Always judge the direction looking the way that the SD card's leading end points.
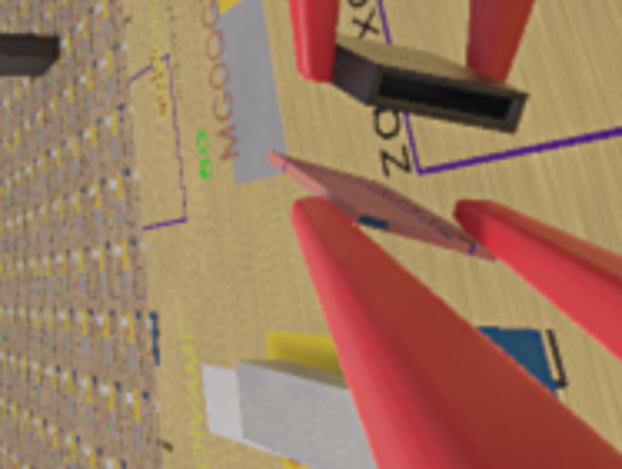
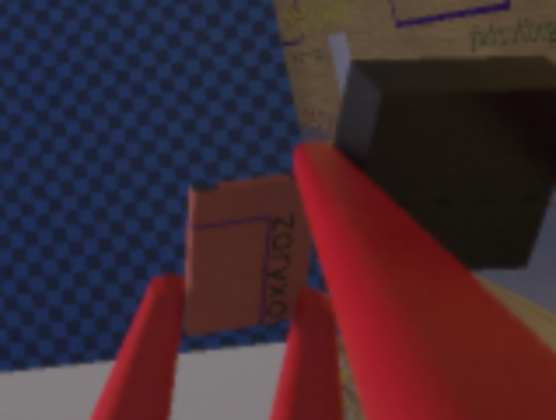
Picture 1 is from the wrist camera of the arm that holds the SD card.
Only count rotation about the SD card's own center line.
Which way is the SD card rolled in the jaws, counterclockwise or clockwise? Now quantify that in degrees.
16° clockwise
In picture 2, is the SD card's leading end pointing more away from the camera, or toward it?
toward
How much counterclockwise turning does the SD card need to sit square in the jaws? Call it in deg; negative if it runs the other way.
+16
